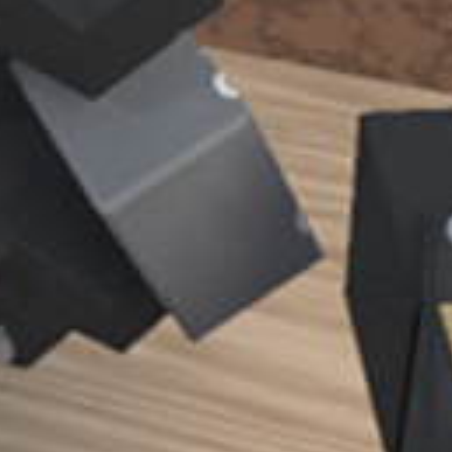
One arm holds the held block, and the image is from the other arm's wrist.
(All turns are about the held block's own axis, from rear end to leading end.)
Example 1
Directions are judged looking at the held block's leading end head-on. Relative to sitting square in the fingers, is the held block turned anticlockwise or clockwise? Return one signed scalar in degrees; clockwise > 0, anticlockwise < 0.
-20
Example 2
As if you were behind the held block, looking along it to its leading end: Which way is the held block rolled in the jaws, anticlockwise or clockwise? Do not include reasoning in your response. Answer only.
Clockwise
